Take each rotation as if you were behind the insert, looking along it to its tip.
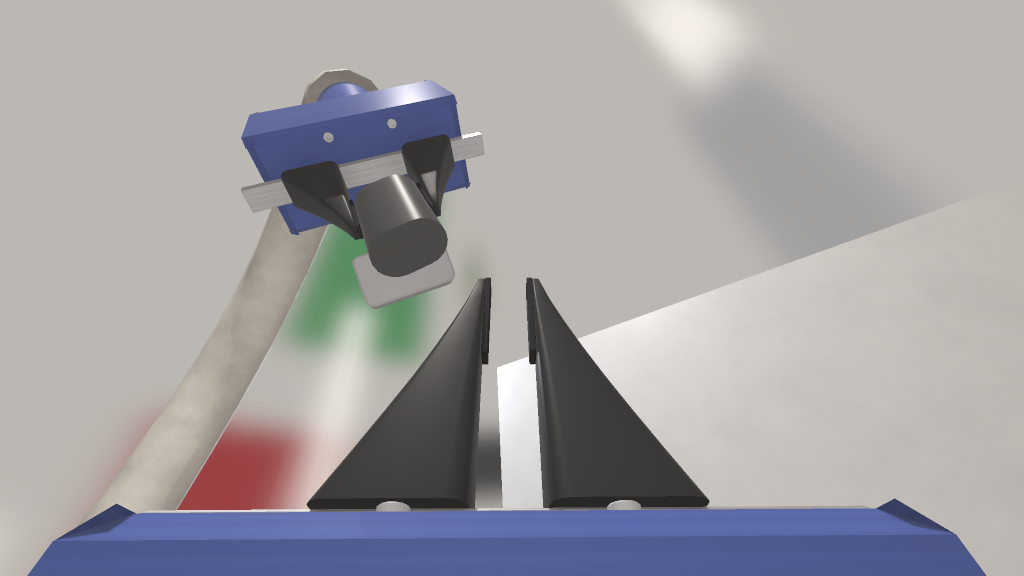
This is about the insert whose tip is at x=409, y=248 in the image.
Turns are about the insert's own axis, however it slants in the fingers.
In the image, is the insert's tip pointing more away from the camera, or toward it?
toward
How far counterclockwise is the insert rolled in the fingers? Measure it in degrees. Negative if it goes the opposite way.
-9
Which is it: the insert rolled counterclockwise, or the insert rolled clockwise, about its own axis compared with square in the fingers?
clockwise
